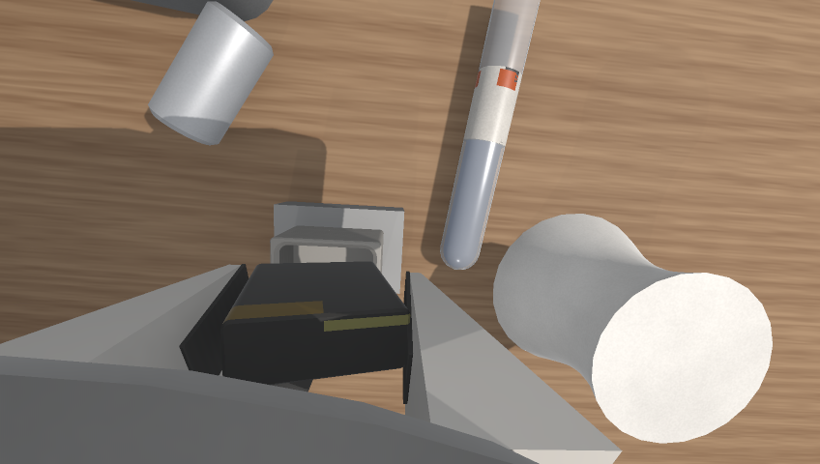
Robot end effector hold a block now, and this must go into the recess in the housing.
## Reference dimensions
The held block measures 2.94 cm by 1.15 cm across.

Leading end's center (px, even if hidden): (318, 283)
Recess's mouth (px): (325, 268)
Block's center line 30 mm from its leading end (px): (322, 340)
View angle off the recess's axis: 20 degrees
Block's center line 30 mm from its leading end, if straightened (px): (275, 342)
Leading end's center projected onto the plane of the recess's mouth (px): (337, 256)

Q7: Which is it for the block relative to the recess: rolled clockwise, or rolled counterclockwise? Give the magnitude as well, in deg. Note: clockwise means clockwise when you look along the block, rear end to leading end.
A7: 0 degrees

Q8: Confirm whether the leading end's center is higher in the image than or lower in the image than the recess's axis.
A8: Higher

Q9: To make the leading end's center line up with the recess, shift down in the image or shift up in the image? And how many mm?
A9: Down, 4.1 mm

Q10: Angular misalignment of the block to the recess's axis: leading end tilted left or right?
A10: Left

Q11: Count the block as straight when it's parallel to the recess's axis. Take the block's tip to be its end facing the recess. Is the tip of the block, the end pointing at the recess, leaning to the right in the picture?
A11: No

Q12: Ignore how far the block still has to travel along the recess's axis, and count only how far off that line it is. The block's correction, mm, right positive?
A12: -4.3 mm

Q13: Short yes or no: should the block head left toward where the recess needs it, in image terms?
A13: Yes
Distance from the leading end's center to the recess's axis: 5.9 mm
